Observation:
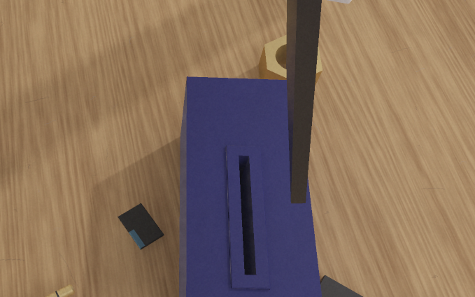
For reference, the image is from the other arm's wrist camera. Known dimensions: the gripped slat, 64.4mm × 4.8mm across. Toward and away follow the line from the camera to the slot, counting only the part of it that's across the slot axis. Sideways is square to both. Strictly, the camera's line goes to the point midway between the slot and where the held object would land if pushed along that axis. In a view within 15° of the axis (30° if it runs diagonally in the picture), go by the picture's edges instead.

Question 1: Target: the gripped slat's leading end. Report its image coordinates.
(295, 129)
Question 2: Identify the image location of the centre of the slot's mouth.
(246, 211)
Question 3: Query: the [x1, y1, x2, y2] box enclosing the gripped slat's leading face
[286, 66, 305, 203]
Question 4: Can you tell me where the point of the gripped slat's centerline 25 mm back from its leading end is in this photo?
(296, 79)
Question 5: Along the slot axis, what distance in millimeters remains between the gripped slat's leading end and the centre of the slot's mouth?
68.3 mm
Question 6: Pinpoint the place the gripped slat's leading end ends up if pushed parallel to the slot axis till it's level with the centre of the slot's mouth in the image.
(256, 208)
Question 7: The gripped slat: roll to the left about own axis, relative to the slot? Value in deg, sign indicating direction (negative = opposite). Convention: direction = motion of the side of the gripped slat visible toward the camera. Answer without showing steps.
+4
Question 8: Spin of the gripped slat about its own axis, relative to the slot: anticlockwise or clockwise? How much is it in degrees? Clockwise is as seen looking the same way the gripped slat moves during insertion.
4° clockwise
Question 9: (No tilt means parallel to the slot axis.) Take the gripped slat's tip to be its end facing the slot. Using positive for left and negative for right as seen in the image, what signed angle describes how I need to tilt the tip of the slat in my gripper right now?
15°
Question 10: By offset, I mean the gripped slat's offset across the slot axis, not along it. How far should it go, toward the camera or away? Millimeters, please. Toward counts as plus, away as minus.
+4.1 mm
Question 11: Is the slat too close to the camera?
No.
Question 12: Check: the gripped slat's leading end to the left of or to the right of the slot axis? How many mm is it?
3.7 mm right
